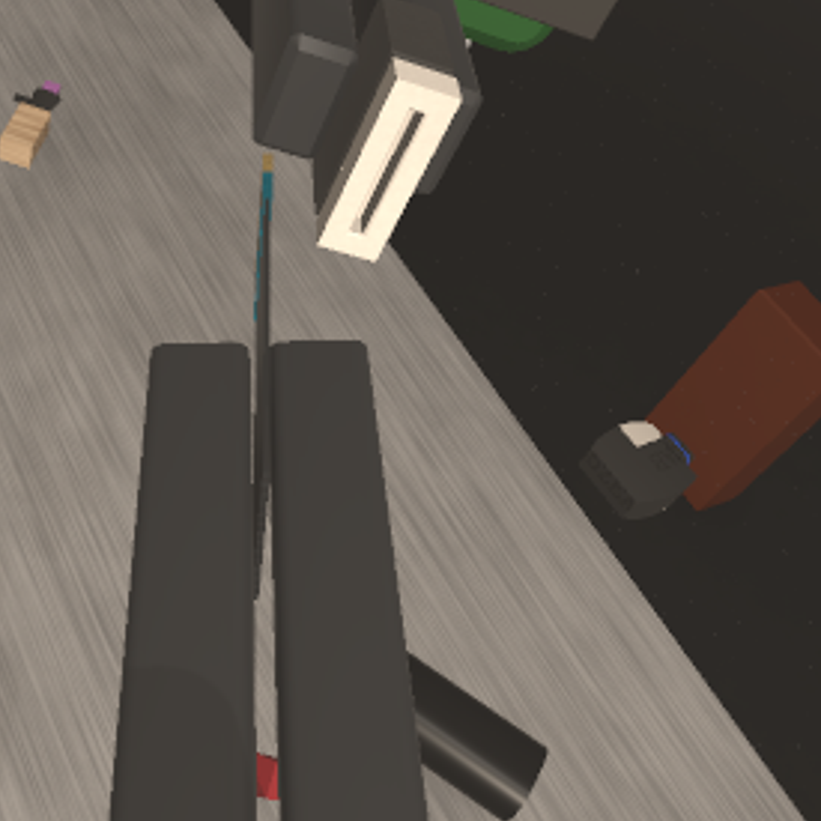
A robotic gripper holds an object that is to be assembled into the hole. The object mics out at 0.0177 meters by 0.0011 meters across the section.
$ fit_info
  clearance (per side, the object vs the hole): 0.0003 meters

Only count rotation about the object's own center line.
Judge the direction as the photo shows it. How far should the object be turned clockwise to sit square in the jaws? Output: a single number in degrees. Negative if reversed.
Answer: -4
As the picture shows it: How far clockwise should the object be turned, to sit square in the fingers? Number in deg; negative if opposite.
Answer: -4
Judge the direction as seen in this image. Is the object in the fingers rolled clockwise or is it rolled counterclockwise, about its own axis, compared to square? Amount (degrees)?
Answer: 4° clockwise
